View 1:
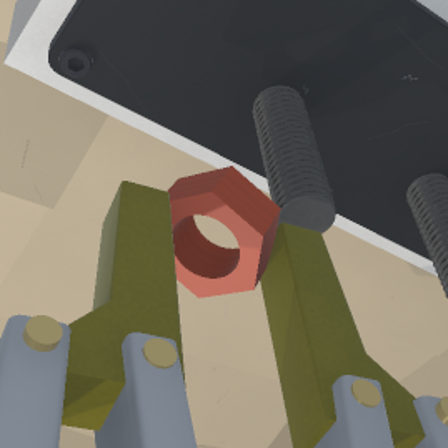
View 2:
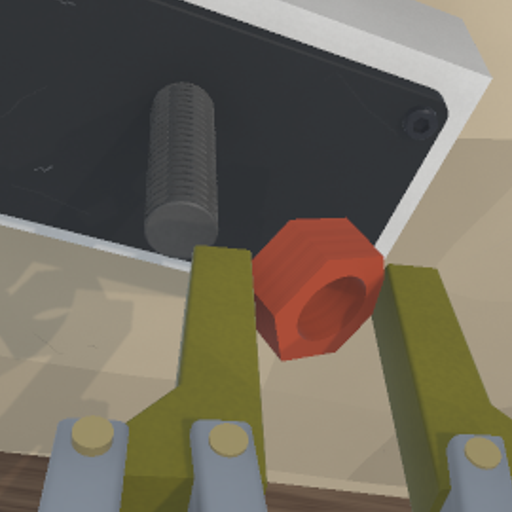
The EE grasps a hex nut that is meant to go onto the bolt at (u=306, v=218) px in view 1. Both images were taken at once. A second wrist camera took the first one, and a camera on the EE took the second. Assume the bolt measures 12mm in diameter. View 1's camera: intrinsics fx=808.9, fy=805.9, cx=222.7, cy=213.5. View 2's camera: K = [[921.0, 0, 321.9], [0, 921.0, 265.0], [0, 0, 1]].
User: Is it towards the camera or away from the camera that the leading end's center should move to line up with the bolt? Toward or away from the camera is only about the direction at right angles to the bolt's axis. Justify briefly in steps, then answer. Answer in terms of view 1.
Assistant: View 1: leading end at (225, 218), bolt at (306, 218)
View 2: leading end at (295, 267), bolt at (181, 232)
Let g be the gap along the axis, d the offset away from view 1's camera, and s the offset to the right in view 1
s ≈ -14.7 mm
In view 1 it looks -3.6 mm out along the axis: 0.69 g + 0.72 d + 0.05 s = -3.6
In view 2 it looks 5.2 mm out along the axis: 0.61 g - 0.7 d + 0.38 s = 5.2
Solving: g = 6.2 mm, d = -10.0 mm
Answer: Away
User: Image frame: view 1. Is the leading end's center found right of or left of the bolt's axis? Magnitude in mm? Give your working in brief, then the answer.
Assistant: Leading end at (225, 218), bolt at (306, 218)
Gap along the axis ≈ 6.2 mm
Pushed straight on, it lands at (222, 195)
Its miss has a component of 78.2 px left
Scale that way ≈ 5.31 px/mm
Offset = 78.2 / 5.31 = 14.7 mm
Answer: Left, 14.7 mm
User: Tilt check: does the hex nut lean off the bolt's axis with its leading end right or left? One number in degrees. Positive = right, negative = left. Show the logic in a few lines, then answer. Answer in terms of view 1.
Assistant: Leading end at (225, 218)
10 mm back along its center line: (205, 246)
If it were straight, that would be at (231, 257)
The difference has a component of 22.9 px left
At about 5.88 px/mm, that's 22.9 / 5.88 = 3.9 mm
Its tail end leans asin(3.9 / 10) = 23° that way, so its leading end points right
Answer: 23
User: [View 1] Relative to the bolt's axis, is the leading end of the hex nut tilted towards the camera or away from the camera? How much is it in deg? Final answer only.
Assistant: Away, 17°
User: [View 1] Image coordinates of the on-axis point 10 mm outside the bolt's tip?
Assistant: (316, 255)
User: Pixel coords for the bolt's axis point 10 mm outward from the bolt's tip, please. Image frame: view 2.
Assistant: (180, 273)
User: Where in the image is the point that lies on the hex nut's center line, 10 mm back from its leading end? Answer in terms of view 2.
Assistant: (331, 308)
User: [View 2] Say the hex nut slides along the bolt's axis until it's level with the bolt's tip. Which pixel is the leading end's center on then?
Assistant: (292, 243)
